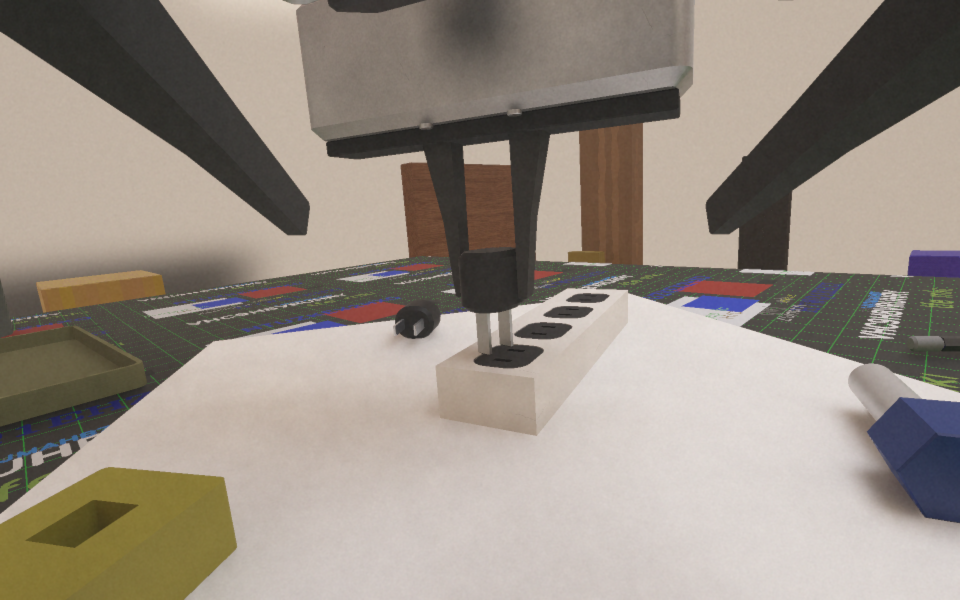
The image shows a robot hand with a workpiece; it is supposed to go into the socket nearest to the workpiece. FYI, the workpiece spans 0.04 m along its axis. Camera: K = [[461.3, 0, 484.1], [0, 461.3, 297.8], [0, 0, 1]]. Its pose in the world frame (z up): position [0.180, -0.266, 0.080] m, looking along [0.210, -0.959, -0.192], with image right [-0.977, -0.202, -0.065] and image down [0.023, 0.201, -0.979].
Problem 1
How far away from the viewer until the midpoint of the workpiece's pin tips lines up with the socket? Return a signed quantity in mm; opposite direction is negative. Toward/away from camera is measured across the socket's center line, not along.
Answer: -2.4
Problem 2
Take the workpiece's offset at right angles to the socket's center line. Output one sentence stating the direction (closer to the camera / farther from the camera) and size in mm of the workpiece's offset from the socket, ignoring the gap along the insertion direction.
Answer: The workpiece is 2.4 mm farther from the camera.
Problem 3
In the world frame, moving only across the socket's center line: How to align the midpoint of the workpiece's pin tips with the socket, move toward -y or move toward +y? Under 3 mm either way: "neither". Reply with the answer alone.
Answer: neither
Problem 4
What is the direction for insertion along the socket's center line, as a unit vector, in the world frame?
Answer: [0.00, 0.00, -1.00]
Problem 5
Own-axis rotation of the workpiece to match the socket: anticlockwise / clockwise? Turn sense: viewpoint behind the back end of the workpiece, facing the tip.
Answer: Anticlockwise
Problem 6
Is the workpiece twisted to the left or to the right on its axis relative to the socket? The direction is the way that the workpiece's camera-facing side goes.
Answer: Left
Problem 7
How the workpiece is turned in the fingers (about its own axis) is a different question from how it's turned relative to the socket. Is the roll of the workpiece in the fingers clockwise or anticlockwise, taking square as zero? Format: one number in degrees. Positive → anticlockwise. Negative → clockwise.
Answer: -20
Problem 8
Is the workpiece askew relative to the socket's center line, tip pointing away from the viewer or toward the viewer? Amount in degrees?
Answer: 0°
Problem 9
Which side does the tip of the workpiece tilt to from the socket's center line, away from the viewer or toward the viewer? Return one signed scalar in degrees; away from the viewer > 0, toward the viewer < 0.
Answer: 0
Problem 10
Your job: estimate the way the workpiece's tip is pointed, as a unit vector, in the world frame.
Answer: [0.00, 0.00, -1.00]
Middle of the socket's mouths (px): (509, 355)
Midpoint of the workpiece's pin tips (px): (496, 349)
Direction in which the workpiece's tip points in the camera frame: [0.06, 0.98, 0.19]
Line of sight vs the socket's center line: 72°
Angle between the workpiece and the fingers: 0°
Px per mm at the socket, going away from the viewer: 0.8
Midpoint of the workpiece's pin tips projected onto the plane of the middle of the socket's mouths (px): (496, 354)
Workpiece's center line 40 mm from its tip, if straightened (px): (489, 250)
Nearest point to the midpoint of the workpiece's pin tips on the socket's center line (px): (509, 350)
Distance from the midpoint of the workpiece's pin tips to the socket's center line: 5.7 mm
